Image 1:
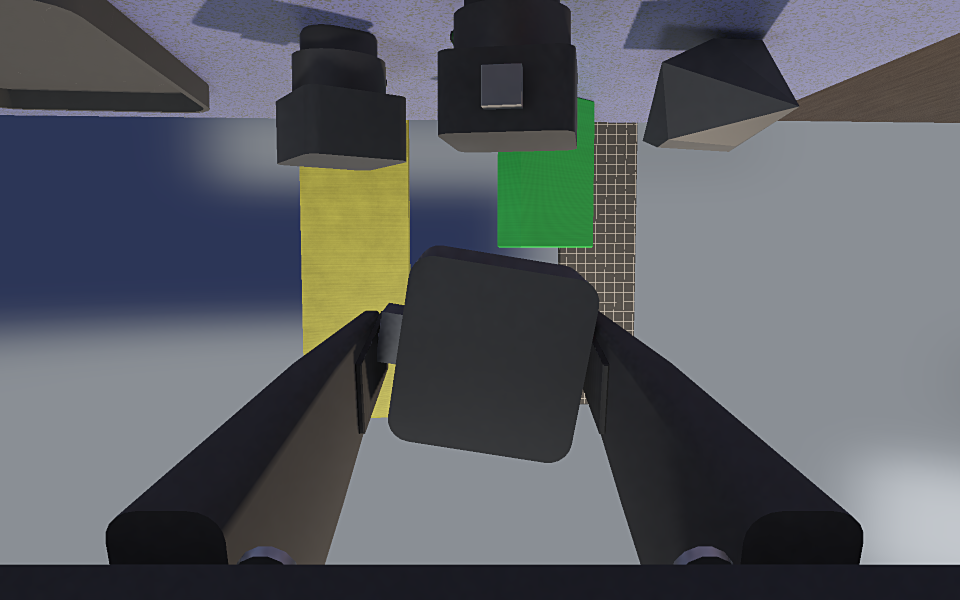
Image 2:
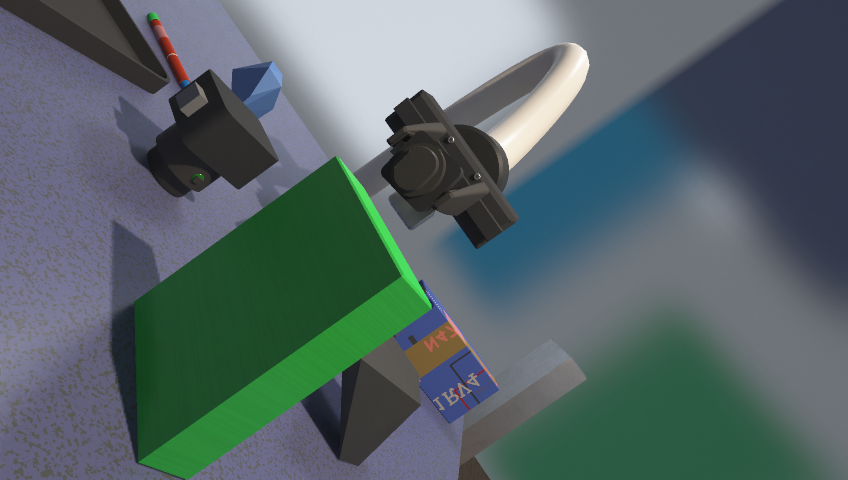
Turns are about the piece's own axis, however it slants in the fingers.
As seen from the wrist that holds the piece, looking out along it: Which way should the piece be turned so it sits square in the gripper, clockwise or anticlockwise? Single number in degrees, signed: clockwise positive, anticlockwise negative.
-9
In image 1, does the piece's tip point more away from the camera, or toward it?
away
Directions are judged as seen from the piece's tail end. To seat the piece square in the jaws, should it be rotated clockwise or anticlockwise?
anticlockwise
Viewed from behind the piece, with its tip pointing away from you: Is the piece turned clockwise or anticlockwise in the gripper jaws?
clockwise
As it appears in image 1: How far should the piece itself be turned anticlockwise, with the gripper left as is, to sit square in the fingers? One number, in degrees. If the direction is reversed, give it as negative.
9
